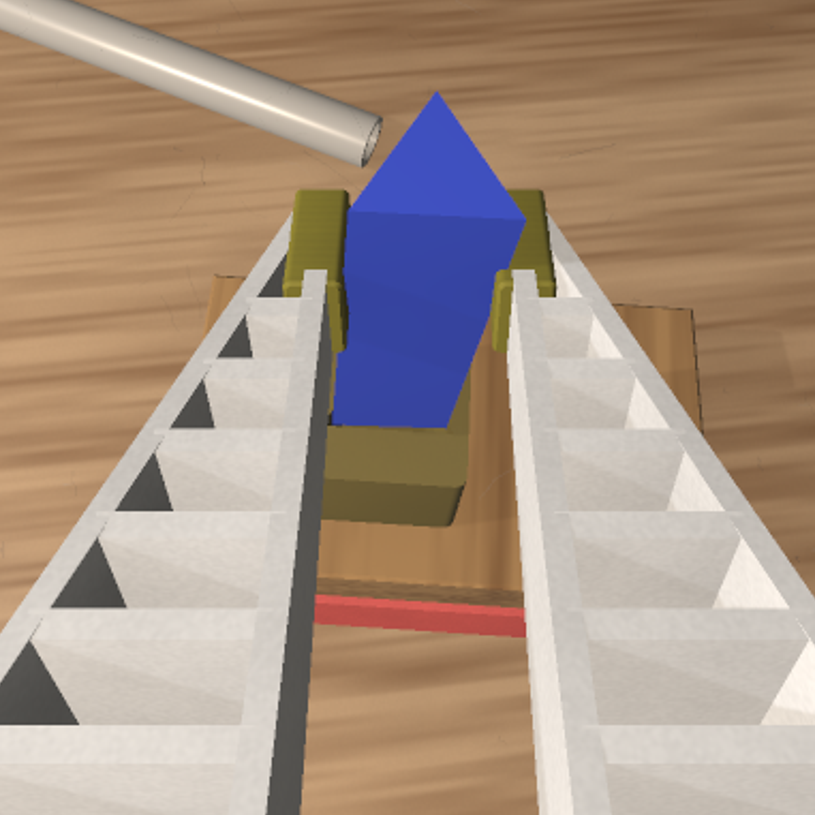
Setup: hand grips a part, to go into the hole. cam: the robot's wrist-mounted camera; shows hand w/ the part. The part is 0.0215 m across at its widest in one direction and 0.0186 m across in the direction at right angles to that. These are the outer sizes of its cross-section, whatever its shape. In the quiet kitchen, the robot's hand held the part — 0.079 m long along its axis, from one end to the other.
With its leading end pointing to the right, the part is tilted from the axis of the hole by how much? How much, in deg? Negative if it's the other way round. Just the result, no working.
-3
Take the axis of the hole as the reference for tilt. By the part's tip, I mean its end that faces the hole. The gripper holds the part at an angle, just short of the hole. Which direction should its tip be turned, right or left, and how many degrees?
Right, 3 degrees
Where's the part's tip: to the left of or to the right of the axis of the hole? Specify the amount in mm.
0.1 mm left
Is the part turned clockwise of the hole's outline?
No.
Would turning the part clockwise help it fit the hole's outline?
Yes.
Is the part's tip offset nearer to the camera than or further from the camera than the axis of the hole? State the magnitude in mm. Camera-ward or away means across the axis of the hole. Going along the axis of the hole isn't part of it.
4.6 mm nearer
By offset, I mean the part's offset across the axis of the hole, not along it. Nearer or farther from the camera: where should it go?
farther
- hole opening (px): (390, 393)
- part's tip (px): (389, 395)
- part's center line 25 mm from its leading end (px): (400, 343)
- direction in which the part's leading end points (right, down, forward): [-0.10, 0.49, 0.87]
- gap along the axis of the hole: 11.5 mm
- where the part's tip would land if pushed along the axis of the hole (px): (388, 415)
